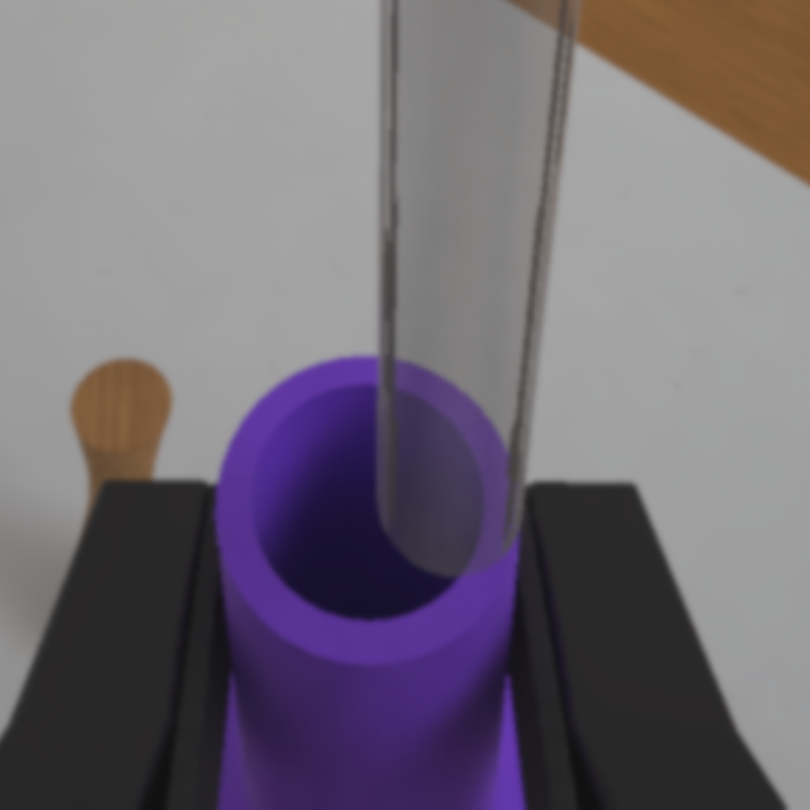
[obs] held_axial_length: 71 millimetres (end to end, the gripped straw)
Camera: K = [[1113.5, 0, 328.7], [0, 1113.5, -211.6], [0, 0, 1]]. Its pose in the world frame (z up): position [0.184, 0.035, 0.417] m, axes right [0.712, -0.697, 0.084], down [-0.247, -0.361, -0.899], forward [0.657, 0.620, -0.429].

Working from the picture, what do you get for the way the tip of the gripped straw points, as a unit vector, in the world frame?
[0.11, -0.03, -0.99]
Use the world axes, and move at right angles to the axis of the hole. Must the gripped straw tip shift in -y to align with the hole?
no
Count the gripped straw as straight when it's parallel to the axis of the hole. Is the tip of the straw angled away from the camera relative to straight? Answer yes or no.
yes
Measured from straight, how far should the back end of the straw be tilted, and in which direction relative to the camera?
2°, away from the camera
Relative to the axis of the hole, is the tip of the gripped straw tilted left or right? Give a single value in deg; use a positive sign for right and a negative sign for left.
0
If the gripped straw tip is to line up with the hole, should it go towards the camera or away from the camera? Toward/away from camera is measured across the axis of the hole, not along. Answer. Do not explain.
away
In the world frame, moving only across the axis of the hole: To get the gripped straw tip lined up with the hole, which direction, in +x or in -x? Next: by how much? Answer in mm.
+x, 1.1 mm
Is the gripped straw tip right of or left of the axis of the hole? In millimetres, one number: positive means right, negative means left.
4.9
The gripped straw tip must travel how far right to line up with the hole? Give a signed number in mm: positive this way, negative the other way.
-4.9
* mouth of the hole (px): [367, 491]
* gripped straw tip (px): [449, 497]
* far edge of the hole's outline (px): [371, 384]
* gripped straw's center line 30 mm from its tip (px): [473, 92]
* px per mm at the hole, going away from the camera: 15.7
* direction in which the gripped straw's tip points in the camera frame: [0.02, 0.88, 0.48]
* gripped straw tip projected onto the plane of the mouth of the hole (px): [445, 593]
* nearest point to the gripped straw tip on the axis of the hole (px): [366, 397]
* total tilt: 2°
